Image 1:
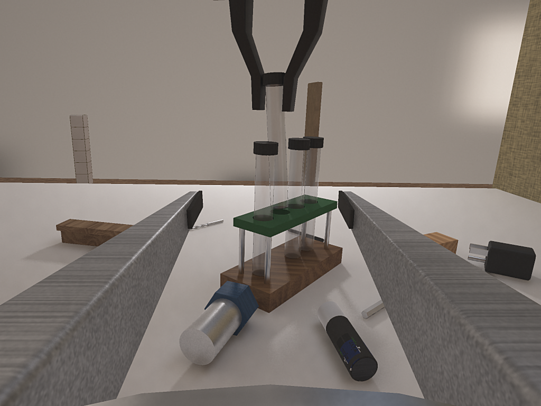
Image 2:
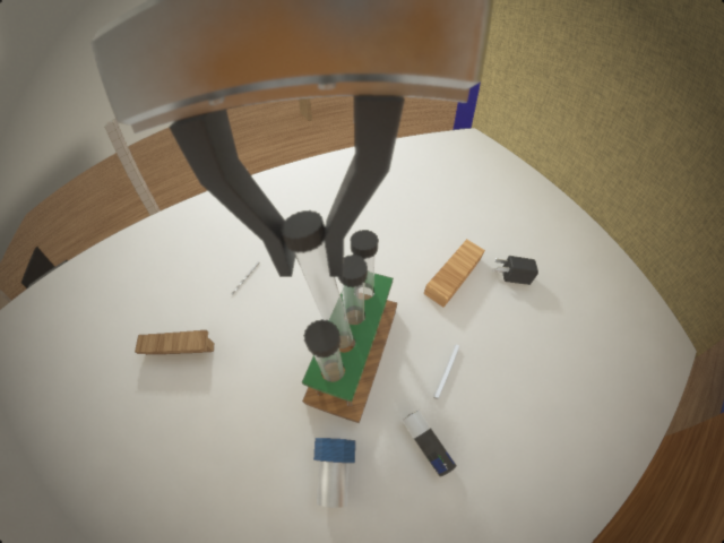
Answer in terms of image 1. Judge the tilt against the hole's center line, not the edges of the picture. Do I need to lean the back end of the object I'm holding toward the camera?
Yes.
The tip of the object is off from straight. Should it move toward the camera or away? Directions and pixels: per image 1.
away
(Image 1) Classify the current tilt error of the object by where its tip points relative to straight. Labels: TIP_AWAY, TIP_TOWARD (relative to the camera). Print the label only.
TIP_TOWARD
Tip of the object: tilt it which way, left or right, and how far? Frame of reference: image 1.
5° to the left
